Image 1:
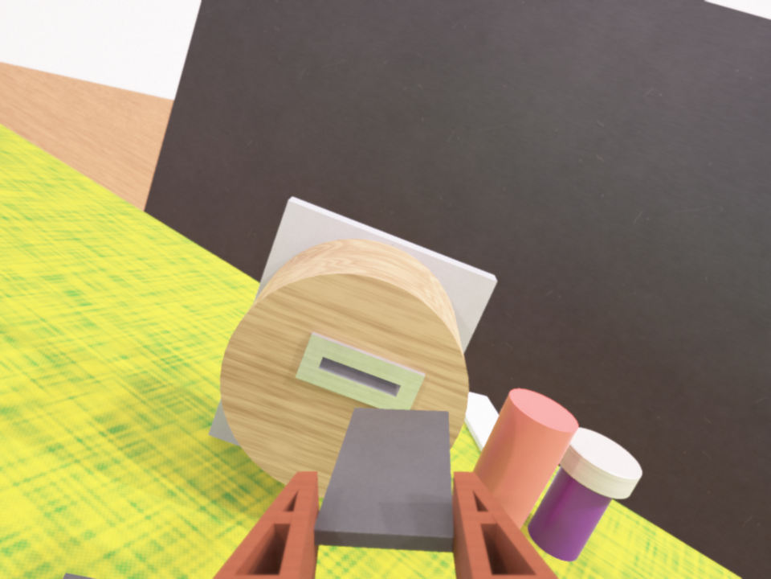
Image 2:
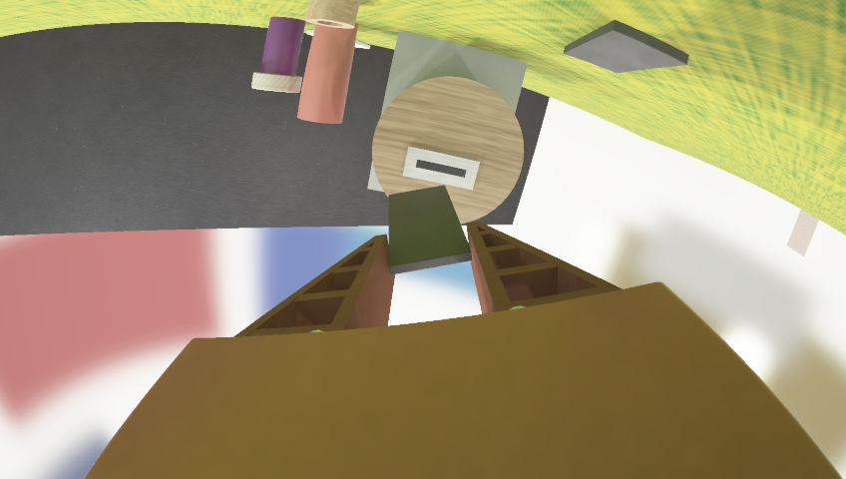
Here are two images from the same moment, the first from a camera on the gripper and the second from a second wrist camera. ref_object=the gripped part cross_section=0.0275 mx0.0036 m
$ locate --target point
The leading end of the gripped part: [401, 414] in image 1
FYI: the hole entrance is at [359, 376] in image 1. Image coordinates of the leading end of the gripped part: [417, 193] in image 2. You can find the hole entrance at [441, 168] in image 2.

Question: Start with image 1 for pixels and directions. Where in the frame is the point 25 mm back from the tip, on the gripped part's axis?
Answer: [395, 454]
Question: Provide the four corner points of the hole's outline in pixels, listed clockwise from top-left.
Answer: [322, 356], [401, 385], [396, 396], [318, 368]
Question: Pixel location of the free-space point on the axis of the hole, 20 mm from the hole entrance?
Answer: [355, 404]
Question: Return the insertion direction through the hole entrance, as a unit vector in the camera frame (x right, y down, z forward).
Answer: [0.03, -0.30, 0.95]
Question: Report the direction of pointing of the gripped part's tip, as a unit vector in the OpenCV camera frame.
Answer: [0.08, -0.20, 0.98]
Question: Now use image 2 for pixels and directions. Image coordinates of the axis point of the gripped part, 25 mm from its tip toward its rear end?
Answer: [421, 215]
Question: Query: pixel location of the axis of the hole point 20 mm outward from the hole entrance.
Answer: [444, 177]
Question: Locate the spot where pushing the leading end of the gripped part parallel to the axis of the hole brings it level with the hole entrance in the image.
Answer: [416, 177]
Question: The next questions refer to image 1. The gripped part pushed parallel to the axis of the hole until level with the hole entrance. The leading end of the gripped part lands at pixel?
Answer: [402, 369]
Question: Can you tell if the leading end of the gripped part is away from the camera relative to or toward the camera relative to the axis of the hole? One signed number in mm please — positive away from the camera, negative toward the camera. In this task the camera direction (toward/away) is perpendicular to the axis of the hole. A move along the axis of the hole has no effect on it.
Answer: -4.1
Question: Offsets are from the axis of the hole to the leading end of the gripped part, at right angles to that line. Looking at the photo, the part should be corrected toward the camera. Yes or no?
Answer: No
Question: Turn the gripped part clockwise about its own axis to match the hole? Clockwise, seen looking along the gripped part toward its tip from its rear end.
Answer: yes
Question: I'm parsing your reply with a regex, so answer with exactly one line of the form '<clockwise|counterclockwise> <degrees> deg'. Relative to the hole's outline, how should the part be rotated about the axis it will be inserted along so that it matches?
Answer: clockwise 21 deg
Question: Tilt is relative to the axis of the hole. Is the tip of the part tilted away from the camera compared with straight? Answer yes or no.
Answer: yes
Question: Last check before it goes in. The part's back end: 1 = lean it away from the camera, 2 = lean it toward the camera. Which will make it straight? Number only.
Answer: 1
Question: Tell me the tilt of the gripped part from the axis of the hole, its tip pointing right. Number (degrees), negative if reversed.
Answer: 3
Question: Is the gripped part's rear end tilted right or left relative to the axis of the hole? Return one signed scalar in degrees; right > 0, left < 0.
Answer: -3
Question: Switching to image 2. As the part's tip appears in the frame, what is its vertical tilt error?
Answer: Tip tilted up
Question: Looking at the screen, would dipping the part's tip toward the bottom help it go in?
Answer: Yes
